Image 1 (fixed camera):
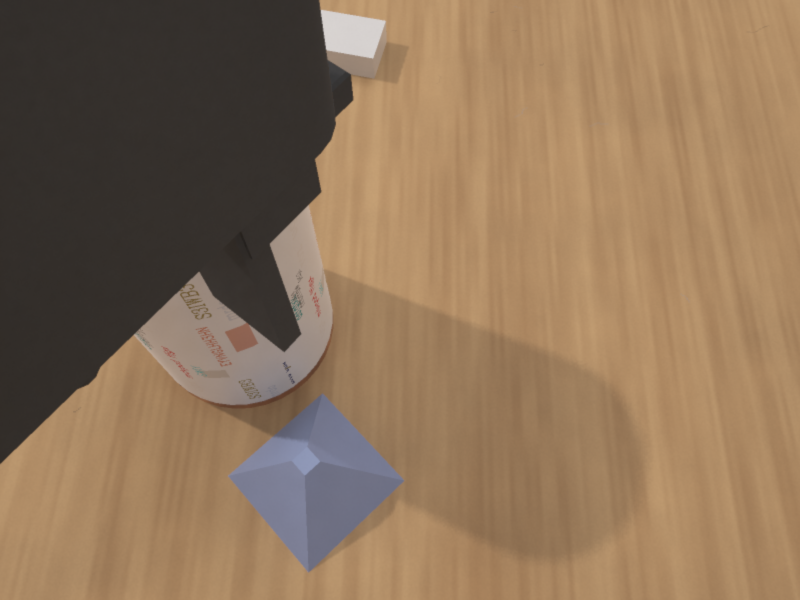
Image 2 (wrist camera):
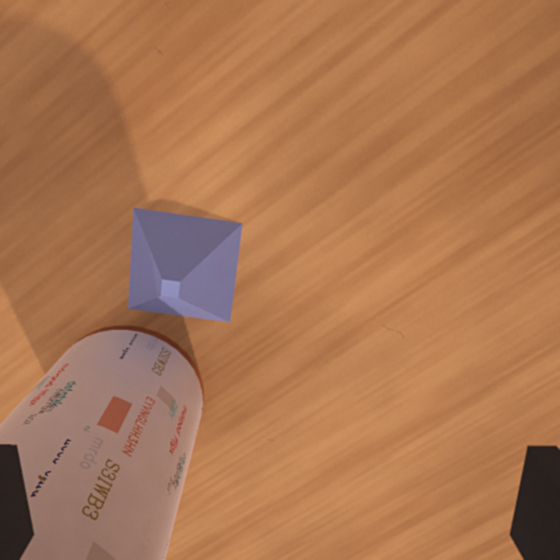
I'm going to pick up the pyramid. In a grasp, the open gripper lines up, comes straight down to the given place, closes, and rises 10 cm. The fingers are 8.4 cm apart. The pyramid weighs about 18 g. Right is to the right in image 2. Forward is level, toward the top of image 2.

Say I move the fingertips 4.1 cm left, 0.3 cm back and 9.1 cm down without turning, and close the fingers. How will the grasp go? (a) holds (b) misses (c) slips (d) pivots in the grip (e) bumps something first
b
